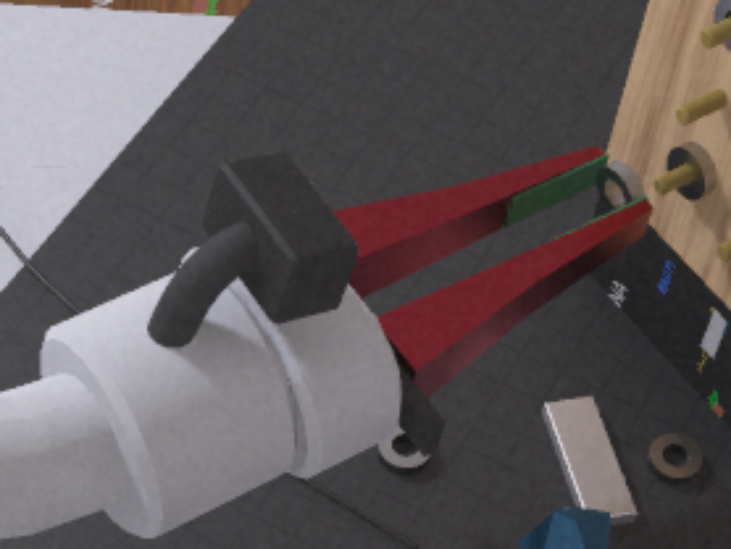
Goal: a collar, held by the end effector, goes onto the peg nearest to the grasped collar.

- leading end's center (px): (627, 186)
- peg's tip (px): (658, 187)
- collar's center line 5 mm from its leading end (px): (616, 193)
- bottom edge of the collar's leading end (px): (640, 212)
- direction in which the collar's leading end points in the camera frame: [0.83, -0.48, 0.29]
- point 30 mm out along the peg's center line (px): (589, 221)
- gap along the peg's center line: 12 mm
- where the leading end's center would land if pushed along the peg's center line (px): (654, 173)
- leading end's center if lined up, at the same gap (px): (631, 200)
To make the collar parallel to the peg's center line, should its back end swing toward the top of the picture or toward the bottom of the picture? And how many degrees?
up, 2.5 degrees
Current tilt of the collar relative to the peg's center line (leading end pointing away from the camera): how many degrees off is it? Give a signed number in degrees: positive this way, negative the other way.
-3.1
